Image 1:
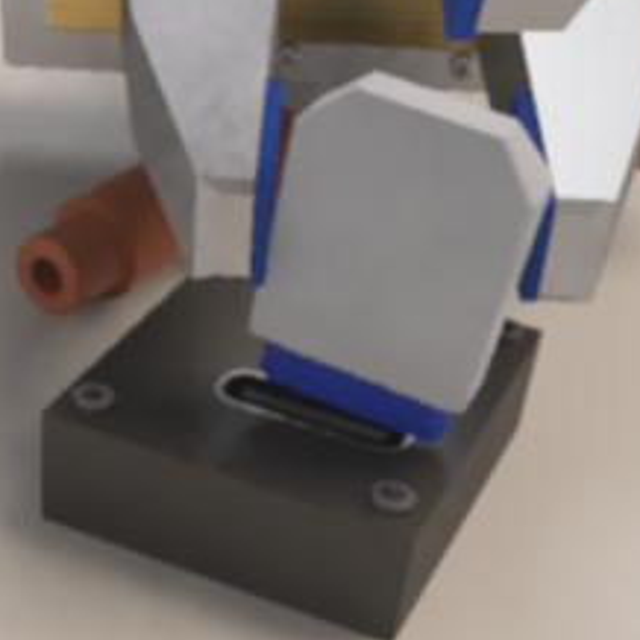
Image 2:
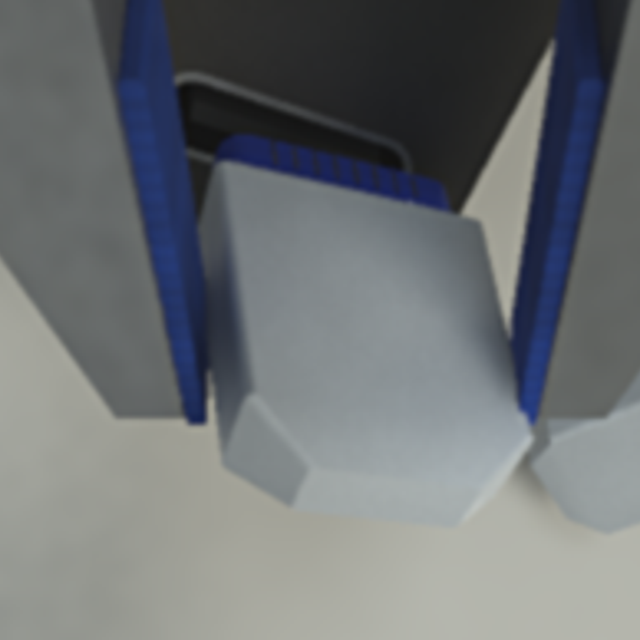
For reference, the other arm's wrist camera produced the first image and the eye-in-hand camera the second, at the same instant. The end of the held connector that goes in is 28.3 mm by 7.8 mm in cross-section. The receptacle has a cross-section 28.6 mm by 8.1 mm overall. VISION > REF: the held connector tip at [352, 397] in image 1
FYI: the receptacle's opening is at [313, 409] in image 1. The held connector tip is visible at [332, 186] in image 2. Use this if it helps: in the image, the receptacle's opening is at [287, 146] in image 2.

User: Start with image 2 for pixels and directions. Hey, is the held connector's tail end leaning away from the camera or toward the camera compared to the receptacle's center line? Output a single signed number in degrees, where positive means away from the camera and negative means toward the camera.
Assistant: 1
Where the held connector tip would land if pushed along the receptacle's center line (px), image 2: [331, 161]
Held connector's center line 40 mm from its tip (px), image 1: [429, 135]
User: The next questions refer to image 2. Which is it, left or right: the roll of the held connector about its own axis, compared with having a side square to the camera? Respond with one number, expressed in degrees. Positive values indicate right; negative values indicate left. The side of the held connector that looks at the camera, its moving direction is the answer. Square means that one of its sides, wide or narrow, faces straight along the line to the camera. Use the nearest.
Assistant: 28
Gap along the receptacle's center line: 0.40 cm
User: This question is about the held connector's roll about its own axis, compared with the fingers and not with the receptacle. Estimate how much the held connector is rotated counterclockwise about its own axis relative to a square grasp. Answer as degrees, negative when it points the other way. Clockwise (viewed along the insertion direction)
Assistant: -21
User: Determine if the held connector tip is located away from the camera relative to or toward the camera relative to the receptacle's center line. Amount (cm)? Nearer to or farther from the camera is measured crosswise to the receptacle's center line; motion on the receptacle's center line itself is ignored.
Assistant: Away, 0.19 cm
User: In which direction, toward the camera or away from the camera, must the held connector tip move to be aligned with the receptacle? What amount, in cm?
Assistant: Toward, 0.19 cm
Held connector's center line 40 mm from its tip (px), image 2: [381, 467]
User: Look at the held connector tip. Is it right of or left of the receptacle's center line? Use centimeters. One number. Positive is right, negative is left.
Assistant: 0.51
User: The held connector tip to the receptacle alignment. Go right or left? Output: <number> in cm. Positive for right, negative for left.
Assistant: -0.51
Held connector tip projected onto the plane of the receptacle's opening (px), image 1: [348, 420]
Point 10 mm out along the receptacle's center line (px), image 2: [288, 210]
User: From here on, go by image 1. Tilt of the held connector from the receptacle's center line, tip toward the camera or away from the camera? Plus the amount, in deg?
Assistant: Away, 1 degree
